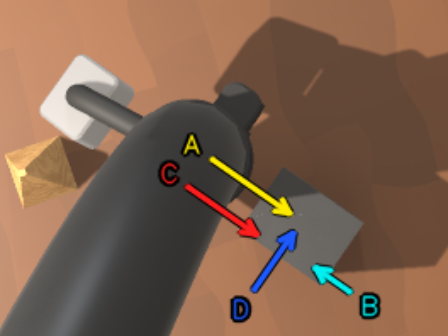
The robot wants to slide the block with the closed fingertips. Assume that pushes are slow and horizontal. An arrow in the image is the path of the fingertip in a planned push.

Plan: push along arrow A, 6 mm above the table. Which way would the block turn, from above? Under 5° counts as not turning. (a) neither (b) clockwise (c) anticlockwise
a
